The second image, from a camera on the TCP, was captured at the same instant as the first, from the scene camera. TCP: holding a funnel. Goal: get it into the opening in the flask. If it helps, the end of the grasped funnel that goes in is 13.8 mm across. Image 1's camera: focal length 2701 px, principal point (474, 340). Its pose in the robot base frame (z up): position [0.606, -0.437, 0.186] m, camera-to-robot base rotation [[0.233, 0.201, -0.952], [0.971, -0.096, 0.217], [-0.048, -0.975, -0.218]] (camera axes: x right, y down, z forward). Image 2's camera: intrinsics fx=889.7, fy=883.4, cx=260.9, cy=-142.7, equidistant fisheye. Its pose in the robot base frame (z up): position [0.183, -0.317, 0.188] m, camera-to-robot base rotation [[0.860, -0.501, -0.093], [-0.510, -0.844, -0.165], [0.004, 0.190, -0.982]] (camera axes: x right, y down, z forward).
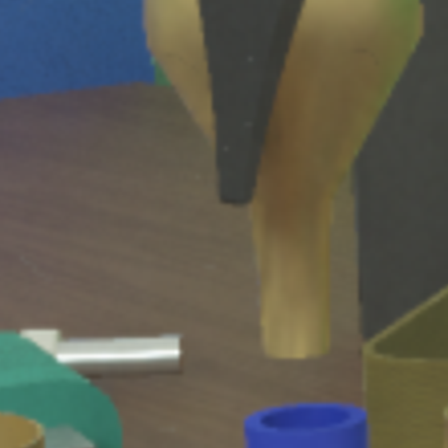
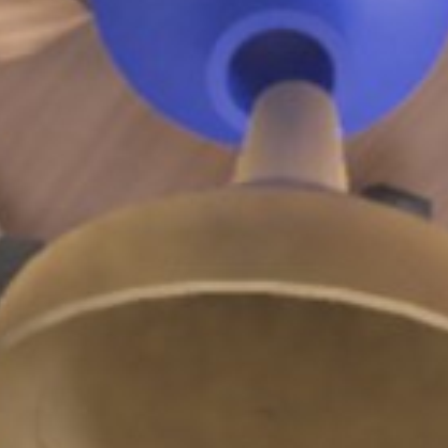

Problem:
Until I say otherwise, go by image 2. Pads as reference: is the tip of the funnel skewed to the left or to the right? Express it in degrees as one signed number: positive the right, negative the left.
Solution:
4
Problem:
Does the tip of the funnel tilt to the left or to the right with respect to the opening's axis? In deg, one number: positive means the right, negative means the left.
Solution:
4
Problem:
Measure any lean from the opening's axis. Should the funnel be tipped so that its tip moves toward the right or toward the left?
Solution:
Its tip should move toward the left.
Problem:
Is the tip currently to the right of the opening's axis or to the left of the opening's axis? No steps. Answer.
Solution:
Right
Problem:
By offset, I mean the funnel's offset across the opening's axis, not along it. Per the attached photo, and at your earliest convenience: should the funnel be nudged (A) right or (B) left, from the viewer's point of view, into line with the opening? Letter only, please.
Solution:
B
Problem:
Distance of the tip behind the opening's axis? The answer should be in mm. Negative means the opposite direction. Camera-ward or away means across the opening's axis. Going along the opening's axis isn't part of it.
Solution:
0
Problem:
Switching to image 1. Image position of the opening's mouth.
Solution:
(305, 418)
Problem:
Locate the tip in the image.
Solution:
(296, 352)
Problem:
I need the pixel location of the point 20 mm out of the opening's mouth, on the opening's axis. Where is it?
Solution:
(298, 304)
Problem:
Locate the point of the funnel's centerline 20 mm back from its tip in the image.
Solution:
(291, 236)
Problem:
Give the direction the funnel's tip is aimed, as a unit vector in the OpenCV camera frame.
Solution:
[0.03, 0.99, 0.15]
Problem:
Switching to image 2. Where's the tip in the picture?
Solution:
(294, 118)
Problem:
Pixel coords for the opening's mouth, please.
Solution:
(280, 78)
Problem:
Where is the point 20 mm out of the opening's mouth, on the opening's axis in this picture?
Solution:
(284, 146)
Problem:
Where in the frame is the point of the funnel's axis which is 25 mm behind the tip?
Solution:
(286, 226)
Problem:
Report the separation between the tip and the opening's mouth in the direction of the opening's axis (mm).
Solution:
12
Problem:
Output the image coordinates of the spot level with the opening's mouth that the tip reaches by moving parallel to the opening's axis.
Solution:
(291, 79)
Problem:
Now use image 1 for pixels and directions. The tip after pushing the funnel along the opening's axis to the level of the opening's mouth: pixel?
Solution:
(300, 420)
